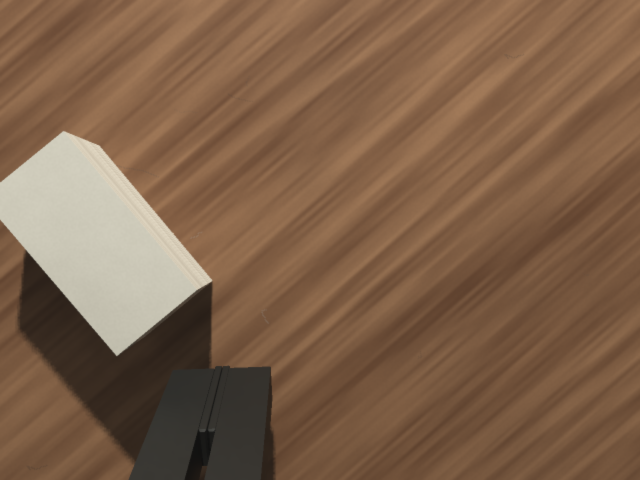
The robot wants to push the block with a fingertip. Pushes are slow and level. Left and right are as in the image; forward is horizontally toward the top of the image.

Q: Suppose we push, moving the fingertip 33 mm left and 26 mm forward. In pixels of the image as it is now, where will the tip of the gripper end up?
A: [118, 301]

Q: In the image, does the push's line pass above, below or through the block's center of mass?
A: Below it

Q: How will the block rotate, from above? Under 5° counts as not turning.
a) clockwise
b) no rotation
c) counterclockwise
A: a
